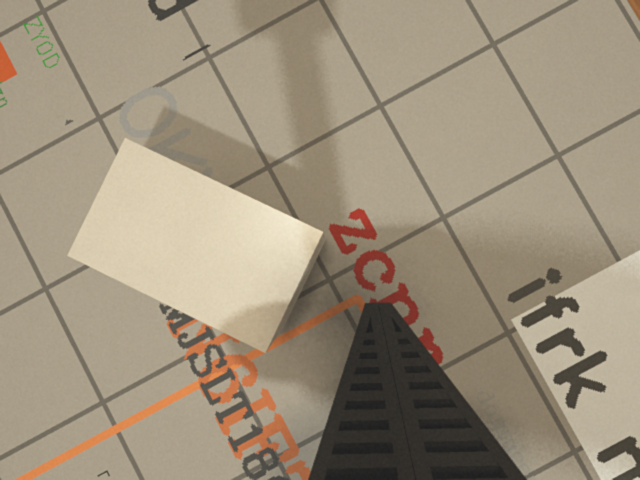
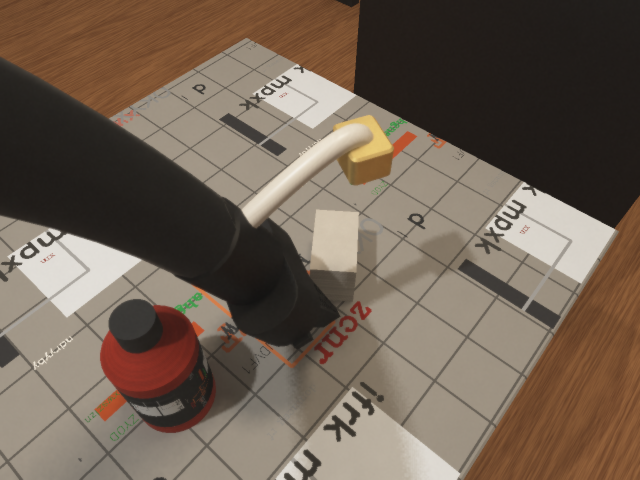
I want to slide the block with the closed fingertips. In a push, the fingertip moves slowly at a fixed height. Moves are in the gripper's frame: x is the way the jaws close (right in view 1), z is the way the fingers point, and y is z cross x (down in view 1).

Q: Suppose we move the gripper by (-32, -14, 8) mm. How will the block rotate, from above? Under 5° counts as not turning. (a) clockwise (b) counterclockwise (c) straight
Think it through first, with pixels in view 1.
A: The push goes from (377, 322) to (284, 279).
In view 1, it goes mostly left.
The center of mass is at (216, 245).
The push's line passes through the center of mass.
Pushing left, through the center of mass, slides it with almost no turn.
Answer: c
